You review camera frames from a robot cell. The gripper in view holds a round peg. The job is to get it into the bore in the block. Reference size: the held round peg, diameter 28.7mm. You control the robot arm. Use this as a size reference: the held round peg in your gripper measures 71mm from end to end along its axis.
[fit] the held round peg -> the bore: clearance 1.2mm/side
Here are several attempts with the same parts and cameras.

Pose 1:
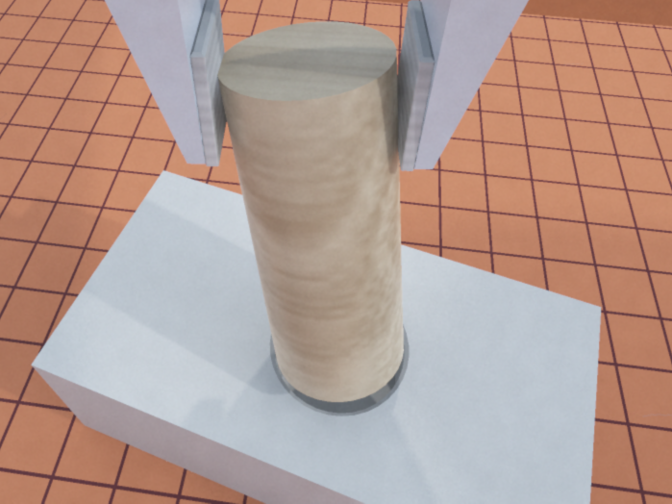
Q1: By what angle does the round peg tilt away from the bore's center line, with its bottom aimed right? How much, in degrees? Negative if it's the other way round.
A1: 9.0
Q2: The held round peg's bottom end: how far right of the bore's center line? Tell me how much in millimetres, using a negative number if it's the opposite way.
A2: 0.0
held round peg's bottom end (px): [339, 344]
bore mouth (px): [339, 343]

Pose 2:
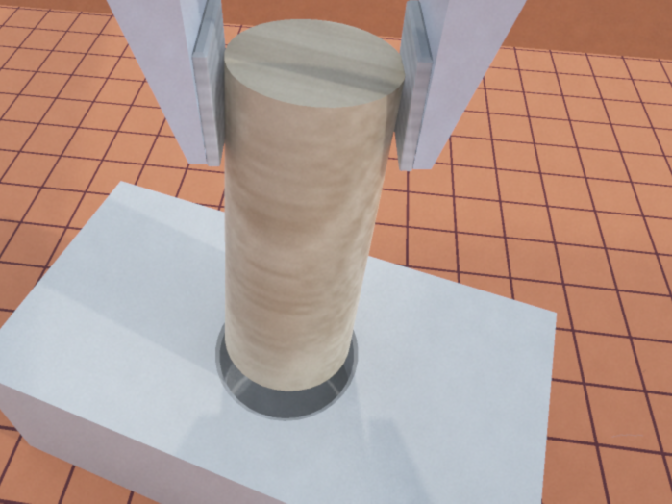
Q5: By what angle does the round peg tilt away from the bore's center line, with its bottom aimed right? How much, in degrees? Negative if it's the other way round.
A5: -4.2
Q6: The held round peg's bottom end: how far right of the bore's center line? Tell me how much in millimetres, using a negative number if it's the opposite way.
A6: 0.3
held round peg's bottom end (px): [287, 333]
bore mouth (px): [286, 348]

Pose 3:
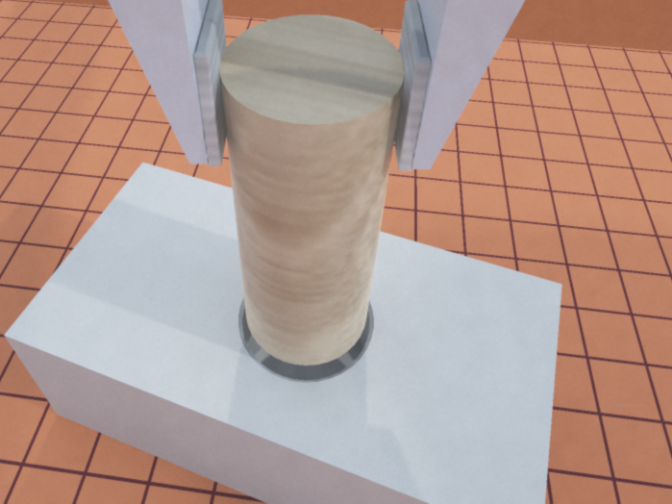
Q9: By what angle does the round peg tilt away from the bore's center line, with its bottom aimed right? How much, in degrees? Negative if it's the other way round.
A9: 0.0
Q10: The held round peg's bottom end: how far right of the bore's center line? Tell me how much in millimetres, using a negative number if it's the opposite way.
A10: 0.0
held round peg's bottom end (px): [306, 308]
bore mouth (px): [306, 316]

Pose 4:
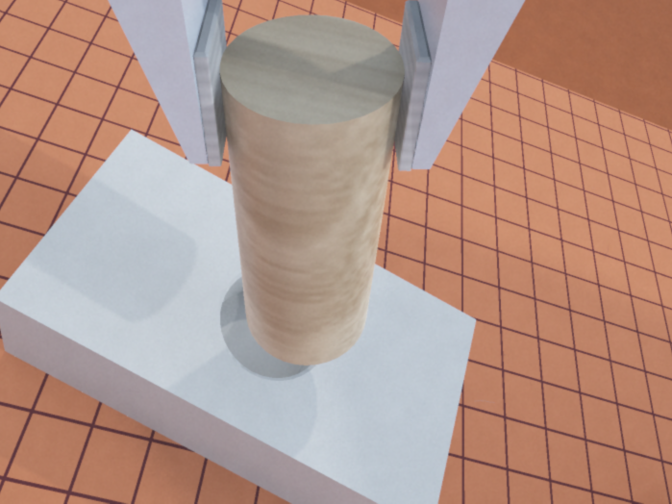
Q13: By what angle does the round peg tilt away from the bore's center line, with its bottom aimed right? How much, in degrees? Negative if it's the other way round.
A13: 18.2
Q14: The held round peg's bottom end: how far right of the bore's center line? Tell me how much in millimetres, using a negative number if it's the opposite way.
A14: -0.1
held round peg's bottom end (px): [306, 308]
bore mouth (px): [275, 319]

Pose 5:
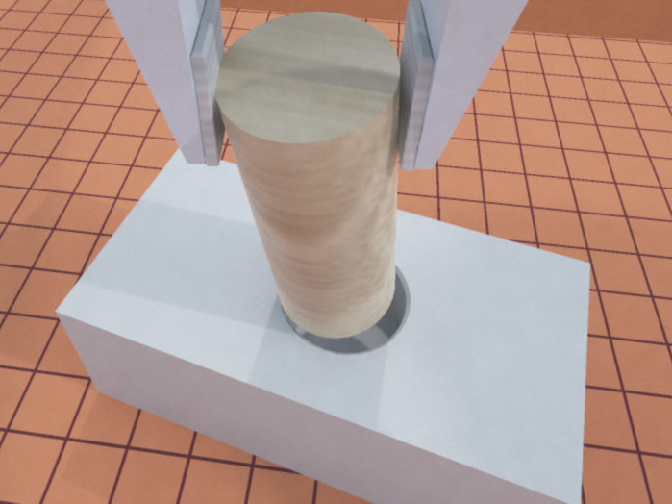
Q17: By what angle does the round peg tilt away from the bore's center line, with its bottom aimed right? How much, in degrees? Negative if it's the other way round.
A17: 5.7
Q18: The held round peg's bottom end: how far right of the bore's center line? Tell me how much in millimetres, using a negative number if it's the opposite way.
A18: -2.5
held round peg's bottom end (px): [335, 281]
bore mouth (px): [344, 293]

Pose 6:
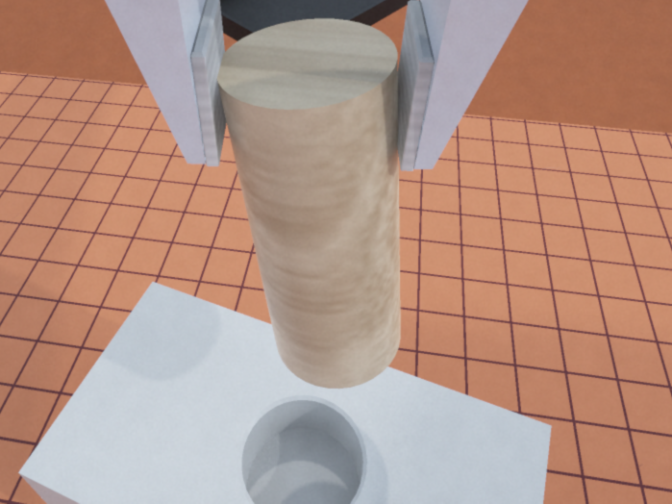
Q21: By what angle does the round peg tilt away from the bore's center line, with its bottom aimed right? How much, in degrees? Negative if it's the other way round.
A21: 5.7
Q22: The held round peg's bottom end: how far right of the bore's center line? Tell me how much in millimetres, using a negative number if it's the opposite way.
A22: 8.0
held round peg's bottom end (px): [337, 331]
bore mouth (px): [302, 458]

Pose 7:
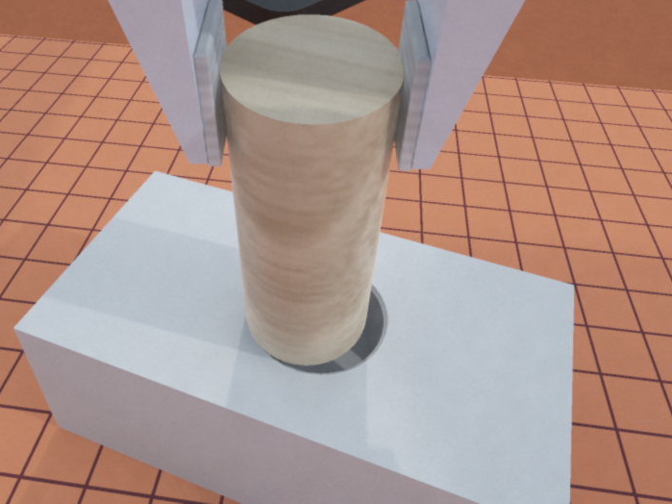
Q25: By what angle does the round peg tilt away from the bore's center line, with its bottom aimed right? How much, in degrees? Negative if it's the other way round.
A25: 0.4
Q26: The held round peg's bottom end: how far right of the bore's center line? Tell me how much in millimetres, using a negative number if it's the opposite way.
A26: -3.2
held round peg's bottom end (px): [306, 308]
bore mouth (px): [319, 313]

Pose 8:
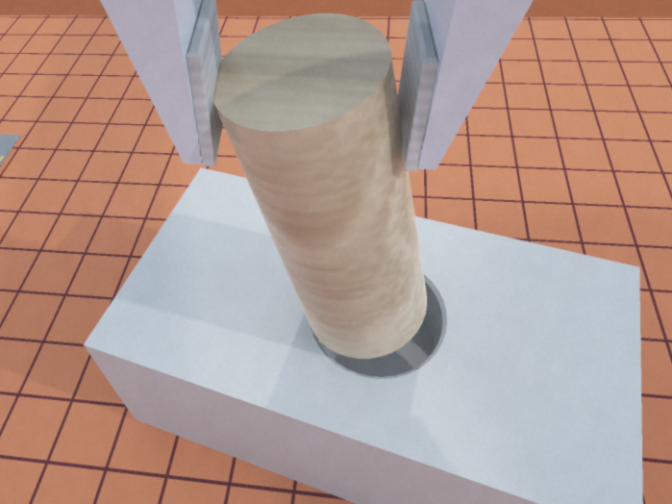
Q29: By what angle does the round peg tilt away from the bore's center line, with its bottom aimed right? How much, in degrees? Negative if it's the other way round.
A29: 8.1
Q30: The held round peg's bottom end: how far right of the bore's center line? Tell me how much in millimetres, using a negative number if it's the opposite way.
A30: -2.8
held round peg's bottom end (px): [365, 301]
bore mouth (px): [377, 313]
